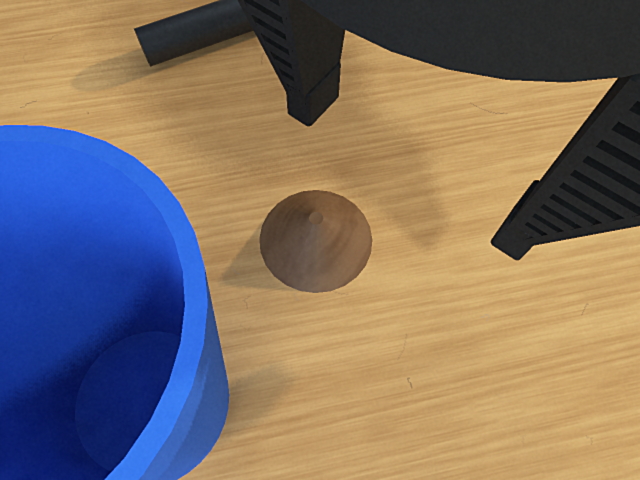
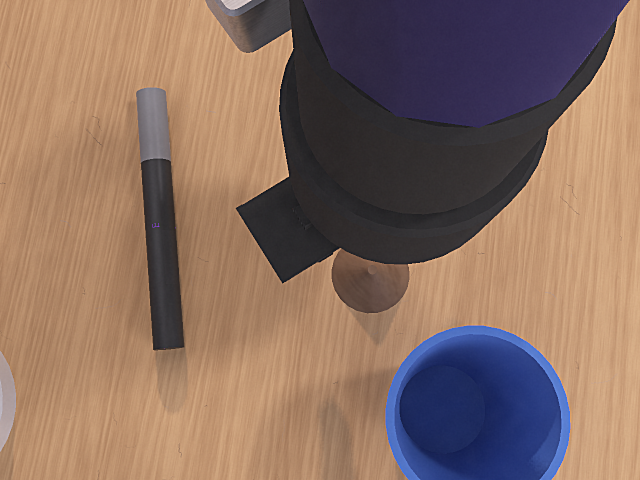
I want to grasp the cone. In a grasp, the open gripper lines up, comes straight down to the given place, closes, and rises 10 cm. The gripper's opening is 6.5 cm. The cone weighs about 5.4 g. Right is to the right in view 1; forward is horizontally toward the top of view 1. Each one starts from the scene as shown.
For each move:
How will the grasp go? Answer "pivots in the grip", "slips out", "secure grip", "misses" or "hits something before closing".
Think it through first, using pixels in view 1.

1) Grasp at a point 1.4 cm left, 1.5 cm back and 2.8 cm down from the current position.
Open fingertips: [284, 196] and [437, 302]
Their height above the table: 1.2 cm
Way in: clear.
The fingers overlap it by 0.6 cm from their tips.
They meet a corner or a slope.
That's too steep for friction to hold.
Answer: slips out

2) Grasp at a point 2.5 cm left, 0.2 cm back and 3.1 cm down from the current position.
Open fingertips: [257, 168] and [401, 267]
Their height above the table: 0.9 cm
Way in: clear.
The fingers overlap it by 0.9 cm from their tips.
They meet a corner or a slope.
That's too steep for friction to hold.
Answer: slips out
